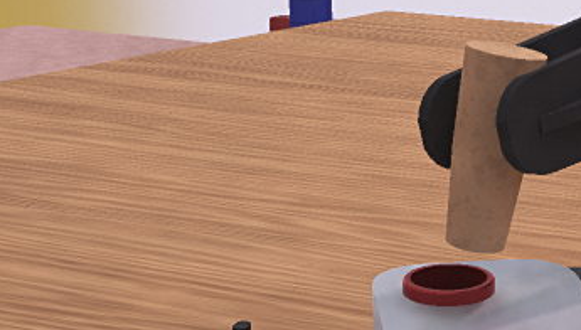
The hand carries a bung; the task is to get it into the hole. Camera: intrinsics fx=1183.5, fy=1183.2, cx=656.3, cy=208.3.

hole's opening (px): [449, 277]
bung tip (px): [475, 243]
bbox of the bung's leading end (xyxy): [445, 233, 504, 253]
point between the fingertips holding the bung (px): [464, 136]
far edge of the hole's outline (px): [449, 264]
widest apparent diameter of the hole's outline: 78 px
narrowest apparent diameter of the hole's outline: 25 px
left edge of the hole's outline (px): [409, 277]
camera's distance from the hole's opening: 25.1 cm
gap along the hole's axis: 9 mm
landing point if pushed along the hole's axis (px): [475, 283]
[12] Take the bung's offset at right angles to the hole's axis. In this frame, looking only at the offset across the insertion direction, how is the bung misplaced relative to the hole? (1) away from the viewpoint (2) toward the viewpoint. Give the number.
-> 2
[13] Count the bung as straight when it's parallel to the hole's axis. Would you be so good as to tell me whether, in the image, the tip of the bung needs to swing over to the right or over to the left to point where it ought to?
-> It needs to swing 9° over to the right.
